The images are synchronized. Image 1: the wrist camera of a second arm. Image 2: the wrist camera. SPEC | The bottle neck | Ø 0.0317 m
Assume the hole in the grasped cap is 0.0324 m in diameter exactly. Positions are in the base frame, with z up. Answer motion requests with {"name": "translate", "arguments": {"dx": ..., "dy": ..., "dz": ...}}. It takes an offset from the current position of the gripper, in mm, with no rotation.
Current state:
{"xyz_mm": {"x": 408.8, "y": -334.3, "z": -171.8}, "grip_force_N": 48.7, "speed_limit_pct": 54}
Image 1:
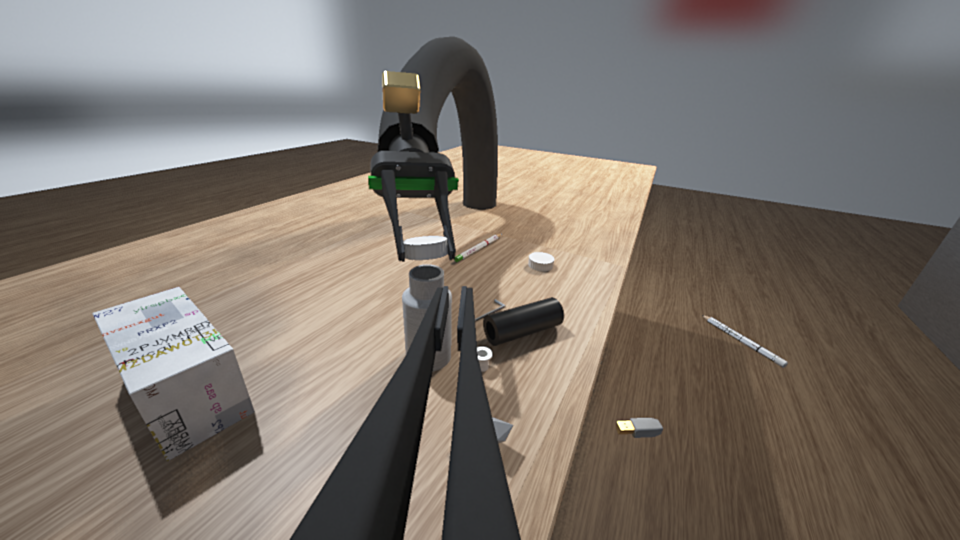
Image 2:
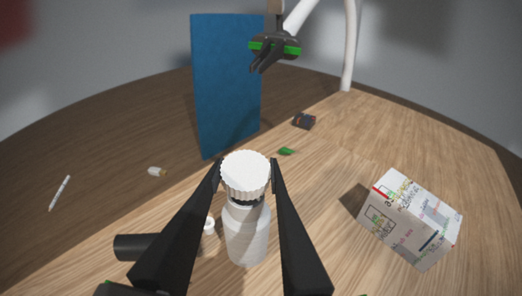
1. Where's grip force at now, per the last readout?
48.7 N

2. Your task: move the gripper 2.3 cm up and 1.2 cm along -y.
{"name": "translate", "arguments": {"dx": 0.0, "dy": -12.0, "dz": 23.0}}
